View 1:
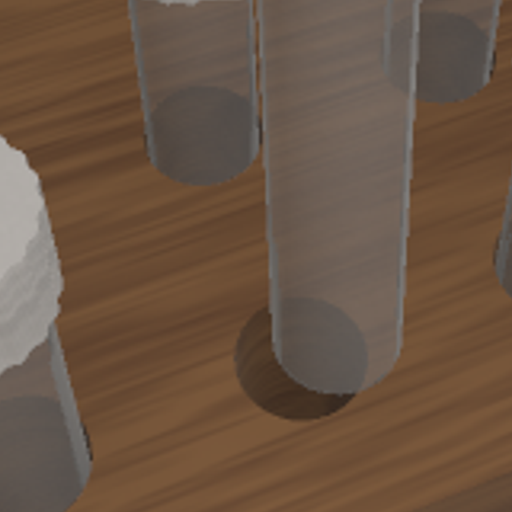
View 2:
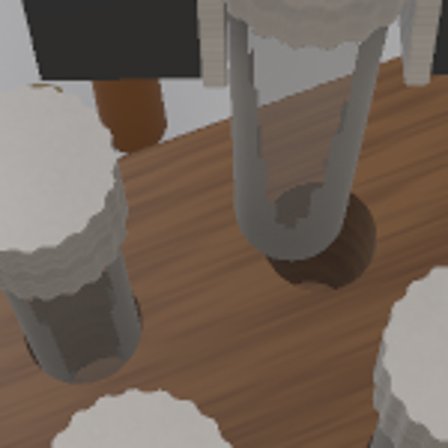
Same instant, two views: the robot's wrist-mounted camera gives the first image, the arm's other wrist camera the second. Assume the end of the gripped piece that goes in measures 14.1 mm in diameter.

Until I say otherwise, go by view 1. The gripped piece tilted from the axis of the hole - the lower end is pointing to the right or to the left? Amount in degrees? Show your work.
Lower end at (336, 342)
50 mm back along its center line: (338, 22)
If it were straight, that would be at (344, 71)
The difference has a component of 5.6 px to the left
At about 11.48 px/mm, that's 5.6 / 11.48 = 0.5 mm
Its upper end leans asin(0.5 / 50) = 1° that way, so its lower end points to the right
So: right, 1°

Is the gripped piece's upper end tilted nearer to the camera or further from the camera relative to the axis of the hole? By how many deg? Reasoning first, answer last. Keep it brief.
Lower end at (336, 342)
50 mm back along its center line: (338, 22)
If it were straight, that would be at (344, 71)
The difference has a component of 51.0 px further from the camera
At about 9.13 px/mm, that's 51.0 / 9.13 = 5.6 mm
Its upper end leans asin(5.6 / 50) = 6° that way, so its lower end points nearer to the camera
So: further, 6°

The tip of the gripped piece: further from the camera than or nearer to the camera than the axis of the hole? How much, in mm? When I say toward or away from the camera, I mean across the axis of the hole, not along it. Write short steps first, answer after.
View 1: lower end at (336, 342), hole at (300, 357)
View 2: lower end at (289, 208), hole at (319, 235)
Let g be the gap along the axis, d the offset away from view 1's camera, and s the offset to the right in view 1
s ≈ 4.0 mm
In view 1 it looks 1.6 mm out along the axis: 0.44 g + 0.9 d - 0.02 s = 1.6
In view 2 it looks 3.1 mm out along the axis: 0.35 g - 0.93 d - 0.08 s = 3.1
Solving: g = 6.4 mm, d = -1.3 mm
So: nearer, 1.3 mm
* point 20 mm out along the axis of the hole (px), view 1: (300, 269)
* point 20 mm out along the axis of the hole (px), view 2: (325, 176)
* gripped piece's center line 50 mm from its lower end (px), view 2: (302, 71)
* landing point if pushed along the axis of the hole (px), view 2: (289, 225)
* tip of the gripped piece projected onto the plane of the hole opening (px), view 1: (336, 368)
